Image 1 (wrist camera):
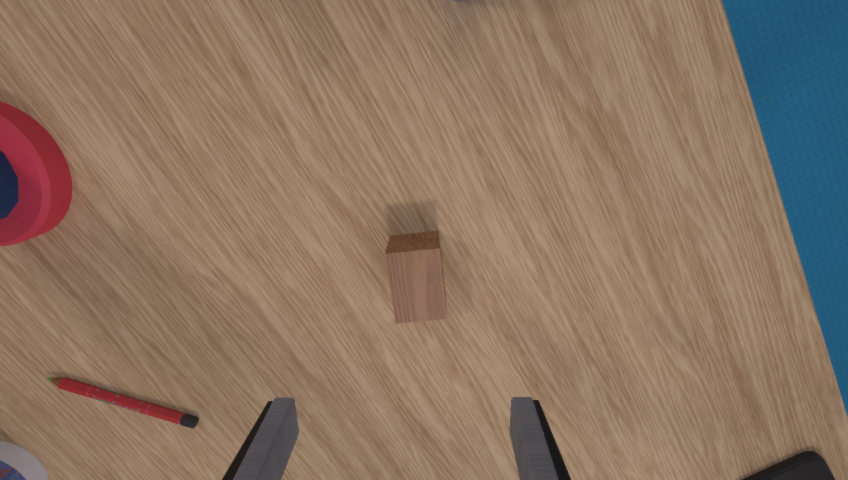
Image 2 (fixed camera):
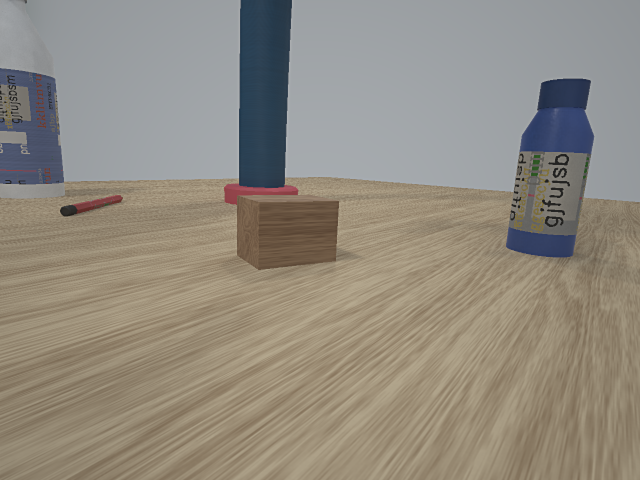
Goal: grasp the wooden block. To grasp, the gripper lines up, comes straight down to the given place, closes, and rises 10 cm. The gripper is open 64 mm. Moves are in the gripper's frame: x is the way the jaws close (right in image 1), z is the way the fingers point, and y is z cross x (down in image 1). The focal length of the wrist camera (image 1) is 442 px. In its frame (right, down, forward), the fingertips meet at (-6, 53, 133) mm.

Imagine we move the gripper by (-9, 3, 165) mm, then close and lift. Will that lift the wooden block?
Yes

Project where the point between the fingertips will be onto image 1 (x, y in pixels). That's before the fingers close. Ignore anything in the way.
(406, 244)

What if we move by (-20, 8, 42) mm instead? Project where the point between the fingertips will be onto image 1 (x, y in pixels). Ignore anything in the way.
(359, 357)

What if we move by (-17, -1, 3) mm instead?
(347, 404)
